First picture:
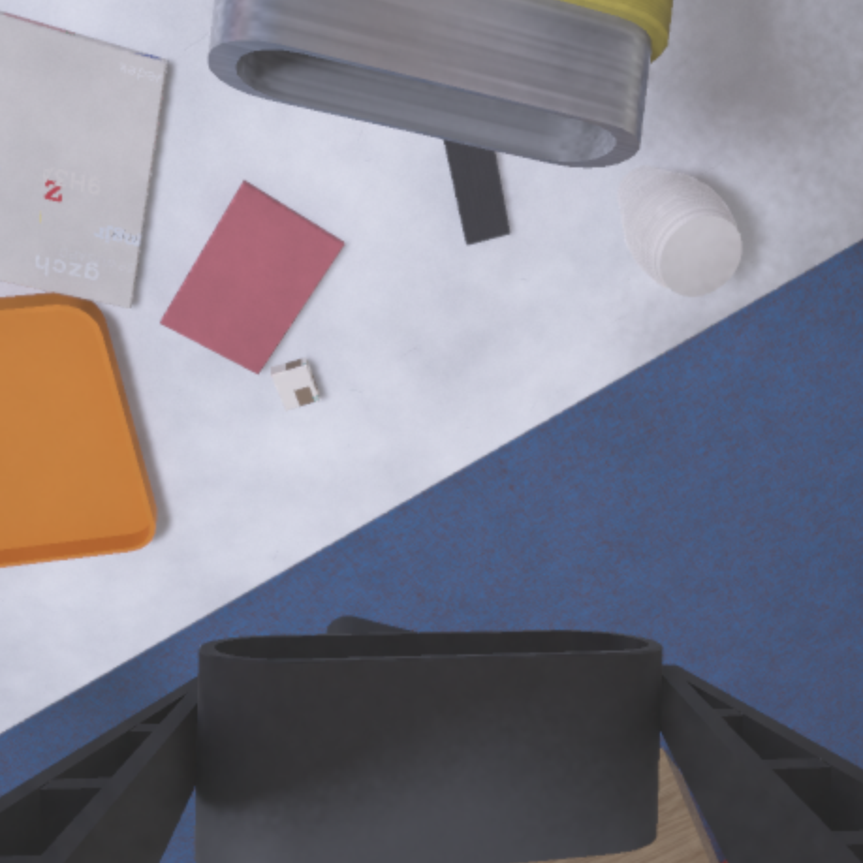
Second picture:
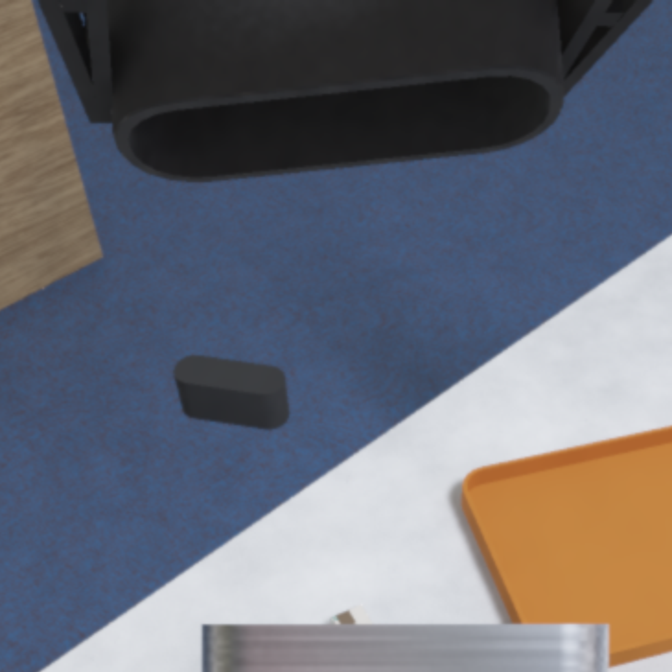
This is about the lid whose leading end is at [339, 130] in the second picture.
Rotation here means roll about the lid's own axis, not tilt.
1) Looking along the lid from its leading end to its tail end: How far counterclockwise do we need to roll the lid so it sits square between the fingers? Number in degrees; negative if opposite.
-17

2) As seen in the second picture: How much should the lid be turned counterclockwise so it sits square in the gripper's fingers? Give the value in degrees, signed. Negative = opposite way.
-17

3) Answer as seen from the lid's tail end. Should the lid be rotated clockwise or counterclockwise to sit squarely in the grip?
Counterclockwise

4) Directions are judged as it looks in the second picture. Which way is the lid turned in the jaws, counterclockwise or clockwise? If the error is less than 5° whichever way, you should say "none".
Counterclockwise
